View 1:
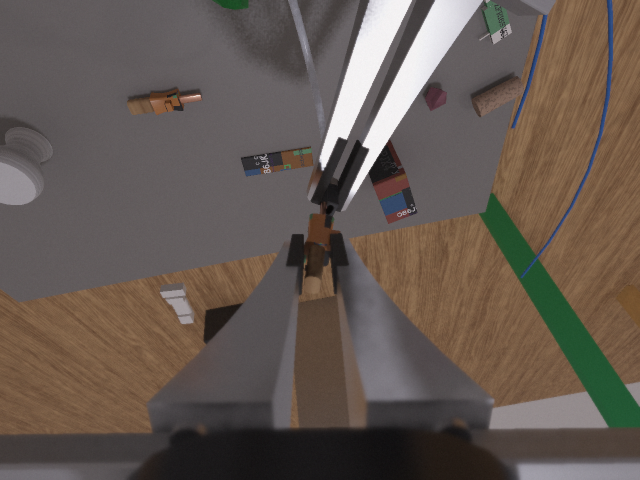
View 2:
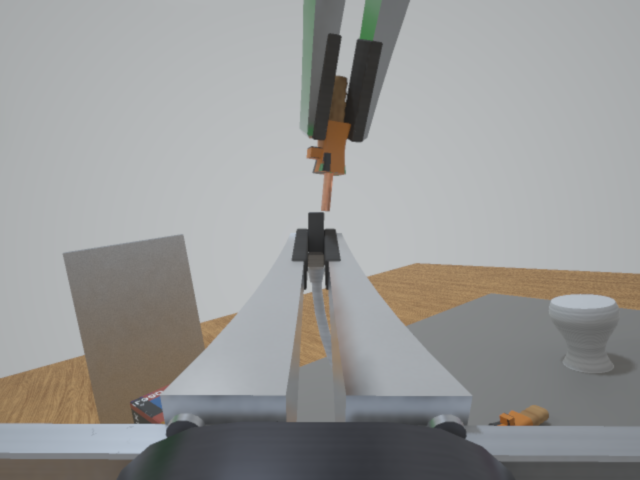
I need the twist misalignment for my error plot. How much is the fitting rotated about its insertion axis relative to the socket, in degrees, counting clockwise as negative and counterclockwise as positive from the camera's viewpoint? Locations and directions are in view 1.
17°

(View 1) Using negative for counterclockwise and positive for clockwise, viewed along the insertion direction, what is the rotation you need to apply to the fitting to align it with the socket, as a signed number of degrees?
+17°

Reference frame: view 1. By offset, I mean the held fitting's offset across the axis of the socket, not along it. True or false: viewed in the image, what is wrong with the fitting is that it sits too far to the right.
False

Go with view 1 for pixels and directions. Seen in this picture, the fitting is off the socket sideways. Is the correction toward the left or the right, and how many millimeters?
Toward the right, 2.9 mm

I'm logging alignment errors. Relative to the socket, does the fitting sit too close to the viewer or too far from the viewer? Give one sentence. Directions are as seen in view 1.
It sits too close to the viewer.

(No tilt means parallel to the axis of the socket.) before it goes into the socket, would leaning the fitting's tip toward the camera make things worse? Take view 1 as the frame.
no

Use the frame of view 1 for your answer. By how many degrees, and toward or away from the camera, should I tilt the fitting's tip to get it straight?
2 degrees, toward the camera.

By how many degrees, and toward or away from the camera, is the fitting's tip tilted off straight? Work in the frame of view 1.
2 degrees, away from the camera.

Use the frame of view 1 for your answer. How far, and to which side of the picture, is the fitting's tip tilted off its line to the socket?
5° to the right

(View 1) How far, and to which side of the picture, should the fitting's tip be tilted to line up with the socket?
5° to the left

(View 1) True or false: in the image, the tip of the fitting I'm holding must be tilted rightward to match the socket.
False
